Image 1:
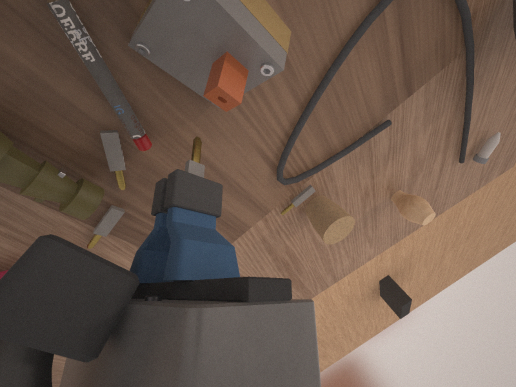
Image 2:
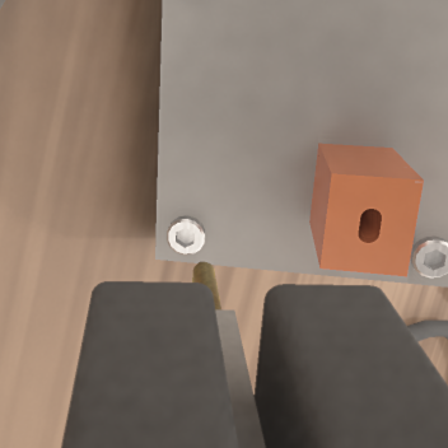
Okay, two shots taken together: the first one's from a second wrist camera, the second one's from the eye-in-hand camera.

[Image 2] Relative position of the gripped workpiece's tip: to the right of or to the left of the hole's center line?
Left

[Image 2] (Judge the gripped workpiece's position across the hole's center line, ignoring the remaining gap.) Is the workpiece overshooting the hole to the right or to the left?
left

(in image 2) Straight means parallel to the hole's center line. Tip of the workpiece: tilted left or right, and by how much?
Left by 9°

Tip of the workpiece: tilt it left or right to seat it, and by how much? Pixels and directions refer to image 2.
Right by 9°

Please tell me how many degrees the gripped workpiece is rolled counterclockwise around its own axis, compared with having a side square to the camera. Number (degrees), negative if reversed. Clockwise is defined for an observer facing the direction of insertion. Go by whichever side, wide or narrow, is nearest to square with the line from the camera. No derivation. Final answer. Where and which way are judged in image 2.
-10

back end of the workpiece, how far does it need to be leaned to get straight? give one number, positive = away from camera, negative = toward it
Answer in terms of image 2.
-6°

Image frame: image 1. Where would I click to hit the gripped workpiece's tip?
(197, 137)

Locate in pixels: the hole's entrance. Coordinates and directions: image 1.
(222, 99)

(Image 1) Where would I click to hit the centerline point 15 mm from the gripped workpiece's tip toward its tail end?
(195, 163)

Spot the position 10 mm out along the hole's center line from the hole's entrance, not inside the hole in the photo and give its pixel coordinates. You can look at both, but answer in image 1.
(217, 118)

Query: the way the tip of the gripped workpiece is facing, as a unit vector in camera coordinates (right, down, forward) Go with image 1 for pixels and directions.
[-0.01, -0.93, 0.37]

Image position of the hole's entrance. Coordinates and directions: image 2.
(369, 226)

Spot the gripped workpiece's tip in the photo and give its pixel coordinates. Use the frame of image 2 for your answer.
(201, 269)

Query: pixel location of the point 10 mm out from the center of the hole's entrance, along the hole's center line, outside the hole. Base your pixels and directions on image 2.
(384, 255)

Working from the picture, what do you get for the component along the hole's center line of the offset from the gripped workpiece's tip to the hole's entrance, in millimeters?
12 mm

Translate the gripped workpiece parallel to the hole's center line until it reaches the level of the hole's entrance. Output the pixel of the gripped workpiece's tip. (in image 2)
(210, 235)

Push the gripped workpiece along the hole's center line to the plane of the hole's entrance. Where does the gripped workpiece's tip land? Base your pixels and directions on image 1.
(203, 118)
